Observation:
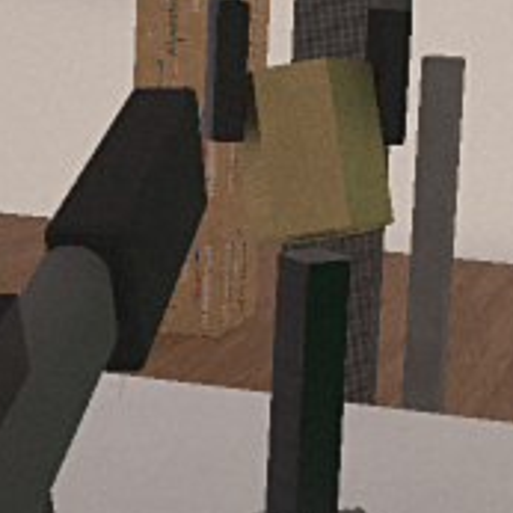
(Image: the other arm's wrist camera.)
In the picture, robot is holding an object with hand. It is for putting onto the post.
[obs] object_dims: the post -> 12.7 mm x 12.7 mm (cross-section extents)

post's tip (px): (314, 255)
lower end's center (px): (322, 234)
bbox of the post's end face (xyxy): [276, 248, 353, 263]
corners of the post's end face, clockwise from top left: (276, 252), (322, 248), (353, 258), (306, 263)
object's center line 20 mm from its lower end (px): (309, 138)
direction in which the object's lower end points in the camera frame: [0.15, 0.98, -0.15]
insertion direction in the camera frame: [-0.06, 0.99, 0.08]

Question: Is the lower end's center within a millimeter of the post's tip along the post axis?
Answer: no
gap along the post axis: 10.6 mm
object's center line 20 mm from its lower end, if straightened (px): (327, 137)
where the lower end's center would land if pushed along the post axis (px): (319, 285)

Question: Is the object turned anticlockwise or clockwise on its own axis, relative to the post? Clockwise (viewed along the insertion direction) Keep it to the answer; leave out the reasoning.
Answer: clockwise

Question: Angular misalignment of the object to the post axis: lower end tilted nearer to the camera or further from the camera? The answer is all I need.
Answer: nearer

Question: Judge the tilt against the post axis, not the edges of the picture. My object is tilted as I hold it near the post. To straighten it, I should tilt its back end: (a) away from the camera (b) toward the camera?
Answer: b

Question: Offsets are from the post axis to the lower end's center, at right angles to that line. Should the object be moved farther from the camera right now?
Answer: Yes

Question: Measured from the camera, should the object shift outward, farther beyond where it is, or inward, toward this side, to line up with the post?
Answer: Outward

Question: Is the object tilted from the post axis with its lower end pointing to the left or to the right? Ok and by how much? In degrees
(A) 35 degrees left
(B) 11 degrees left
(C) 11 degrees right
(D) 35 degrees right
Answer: C
